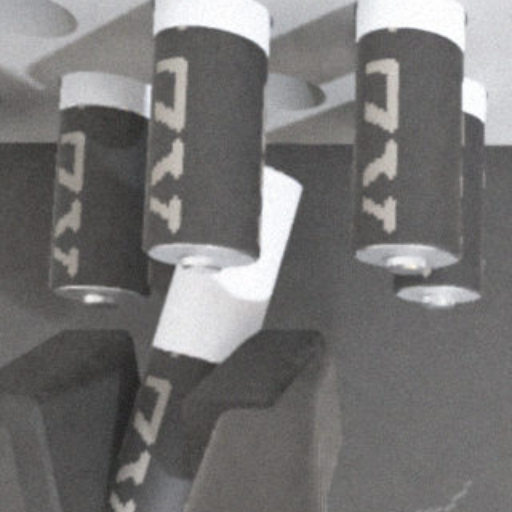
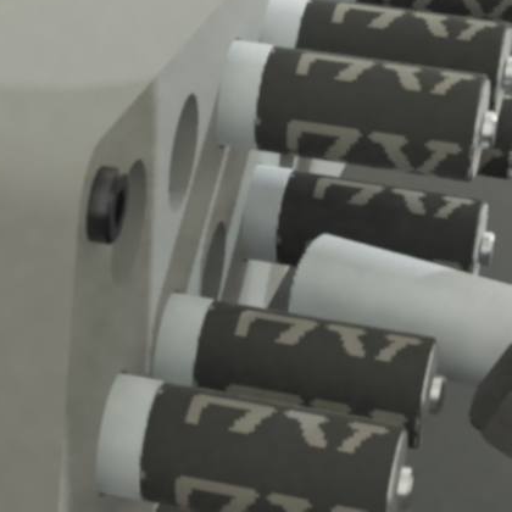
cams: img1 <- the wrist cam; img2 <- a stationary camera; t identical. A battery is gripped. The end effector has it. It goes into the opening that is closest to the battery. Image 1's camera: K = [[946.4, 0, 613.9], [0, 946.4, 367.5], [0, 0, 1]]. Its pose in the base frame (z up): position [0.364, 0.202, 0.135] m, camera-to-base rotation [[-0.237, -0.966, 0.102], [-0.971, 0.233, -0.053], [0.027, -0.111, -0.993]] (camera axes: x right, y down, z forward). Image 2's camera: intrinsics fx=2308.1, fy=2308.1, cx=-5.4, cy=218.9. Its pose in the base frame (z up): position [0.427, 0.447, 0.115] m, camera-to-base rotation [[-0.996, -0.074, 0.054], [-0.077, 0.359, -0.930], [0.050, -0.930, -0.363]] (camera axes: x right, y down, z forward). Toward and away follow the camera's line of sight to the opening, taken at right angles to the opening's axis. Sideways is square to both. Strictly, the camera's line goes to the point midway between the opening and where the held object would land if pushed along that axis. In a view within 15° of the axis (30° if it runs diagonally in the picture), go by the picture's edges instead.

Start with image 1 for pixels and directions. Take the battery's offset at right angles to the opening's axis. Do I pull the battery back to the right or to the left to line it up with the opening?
right
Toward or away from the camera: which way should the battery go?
Away from the camera
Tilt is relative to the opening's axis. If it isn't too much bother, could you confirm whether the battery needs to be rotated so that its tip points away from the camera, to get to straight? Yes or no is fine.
Yes
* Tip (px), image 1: (257, 170)
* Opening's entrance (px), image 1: (277, 92)
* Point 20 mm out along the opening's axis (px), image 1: (271, 255)
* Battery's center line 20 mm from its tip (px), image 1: (208, 334)
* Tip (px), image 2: (309, 284)
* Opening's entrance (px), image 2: (213, 274)
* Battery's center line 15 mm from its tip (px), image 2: (449, 324)
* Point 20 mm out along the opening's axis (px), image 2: (408, 307)
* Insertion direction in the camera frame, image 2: [-0.95, -0.16, 0.27]
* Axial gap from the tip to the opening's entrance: 10 mm
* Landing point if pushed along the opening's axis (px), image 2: (211, 267)
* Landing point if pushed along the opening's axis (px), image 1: (260, 87)
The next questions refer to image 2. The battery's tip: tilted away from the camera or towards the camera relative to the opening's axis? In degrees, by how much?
13° away
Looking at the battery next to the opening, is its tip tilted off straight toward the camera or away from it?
Its tip is tilted off away from the camera.
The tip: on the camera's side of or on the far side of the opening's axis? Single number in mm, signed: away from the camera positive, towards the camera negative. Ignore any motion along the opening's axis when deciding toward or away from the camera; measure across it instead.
-2
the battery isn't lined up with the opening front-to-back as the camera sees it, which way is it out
forward, toward the camera
